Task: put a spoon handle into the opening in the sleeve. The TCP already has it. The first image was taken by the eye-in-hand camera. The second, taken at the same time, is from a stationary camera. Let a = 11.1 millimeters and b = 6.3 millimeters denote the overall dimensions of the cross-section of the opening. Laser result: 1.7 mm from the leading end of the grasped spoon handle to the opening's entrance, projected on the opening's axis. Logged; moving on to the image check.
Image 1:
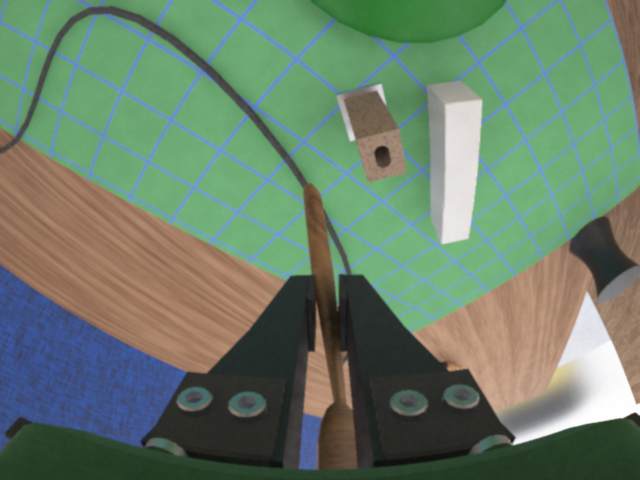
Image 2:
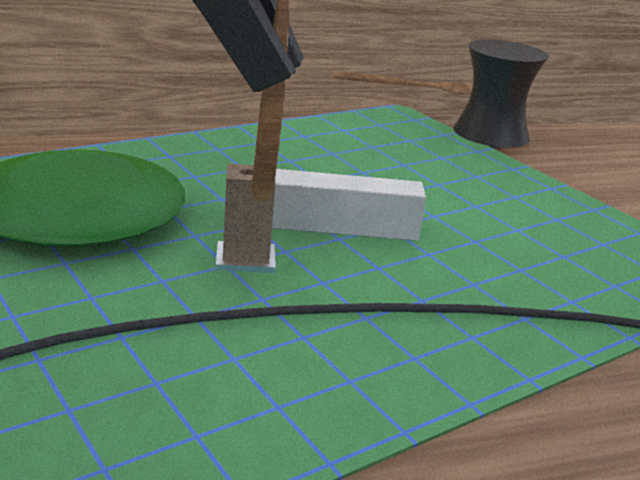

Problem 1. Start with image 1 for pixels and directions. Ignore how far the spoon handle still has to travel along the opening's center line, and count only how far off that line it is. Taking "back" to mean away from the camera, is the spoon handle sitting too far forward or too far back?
too far back
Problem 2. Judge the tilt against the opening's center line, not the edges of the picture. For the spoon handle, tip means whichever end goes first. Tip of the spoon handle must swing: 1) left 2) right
2
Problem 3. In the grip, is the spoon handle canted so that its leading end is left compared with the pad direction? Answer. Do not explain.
Yes
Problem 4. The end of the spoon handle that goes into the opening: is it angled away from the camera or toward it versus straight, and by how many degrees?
Toward the camera, 2°
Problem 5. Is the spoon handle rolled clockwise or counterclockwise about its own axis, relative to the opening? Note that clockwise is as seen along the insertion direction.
Counterclockwise
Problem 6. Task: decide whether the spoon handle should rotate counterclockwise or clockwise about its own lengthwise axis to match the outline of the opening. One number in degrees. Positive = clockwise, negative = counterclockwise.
16
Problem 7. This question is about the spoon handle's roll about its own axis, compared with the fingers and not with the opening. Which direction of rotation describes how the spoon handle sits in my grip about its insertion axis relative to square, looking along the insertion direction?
Counterclockwise
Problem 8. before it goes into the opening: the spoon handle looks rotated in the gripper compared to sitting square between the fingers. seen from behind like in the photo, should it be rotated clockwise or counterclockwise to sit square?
clockwise
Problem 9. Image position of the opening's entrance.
[382, 157]
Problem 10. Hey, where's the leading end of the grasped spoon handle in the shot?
[311, 187]
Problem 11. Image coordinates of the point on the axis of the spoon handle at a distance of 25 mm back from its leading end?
[317, 230]
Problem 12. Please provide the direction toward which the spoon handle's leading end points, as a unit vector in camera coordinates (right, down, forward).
[-0.10, -0.74, 0.66]
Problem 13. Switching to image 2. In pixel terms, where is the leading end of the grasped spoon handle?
[261, 199]
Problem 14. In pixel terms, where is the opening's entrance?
[251, 172]
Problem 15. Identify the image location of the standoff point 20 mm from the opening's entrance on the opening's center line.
[253, 131]
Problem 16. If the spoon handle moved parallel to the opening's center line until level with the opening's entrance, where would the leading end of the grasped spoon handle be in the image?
[261, 202]
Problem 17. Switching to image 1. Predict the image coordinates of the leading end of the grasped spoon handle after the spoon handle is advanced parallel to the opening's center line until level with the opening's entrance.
[311, 185]
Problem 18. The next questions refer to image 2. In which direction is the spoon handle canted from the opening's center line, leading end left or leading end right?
Left
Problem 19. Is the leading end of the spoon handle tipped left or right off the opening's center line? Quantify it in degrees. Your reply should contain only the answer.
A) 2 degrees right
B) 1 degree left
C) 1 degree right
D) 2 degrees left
D
